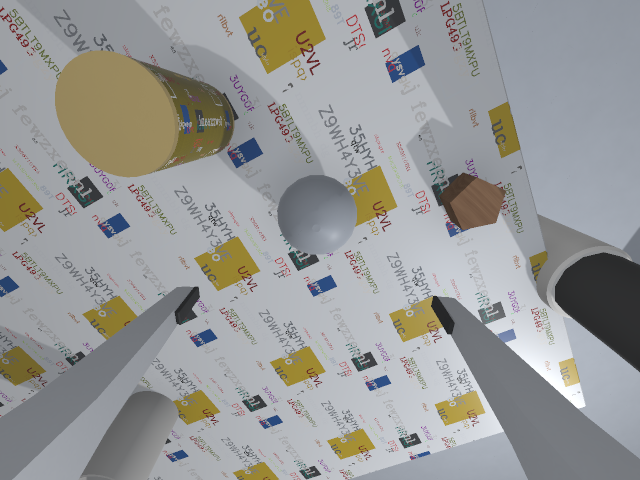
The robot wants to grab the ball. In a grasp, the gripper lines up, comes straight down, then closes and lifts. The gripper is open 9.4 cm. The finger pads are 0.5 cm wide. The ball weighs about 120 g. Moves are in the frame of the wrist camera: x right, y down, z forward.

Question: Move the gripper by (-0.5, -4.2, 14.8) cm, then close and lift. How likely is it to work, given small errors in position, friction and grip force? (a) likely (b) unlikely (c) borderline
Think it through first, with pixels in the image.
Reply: Open fingertips: (260, 216) and (364, 221)
Their height above the table: 4.6 cm
Way in: clear.
The fingers overlap it by 2.8 cm from their tips.
Width at the pads: 7.0 cm
Once gripped, the pads press on it about 10° from head-on.
Weight: about 120 g
Center of mass: (317, 215), 0.2 cm horizontally from the middle of where it's gripped
The pads can hold that.
Answer: a
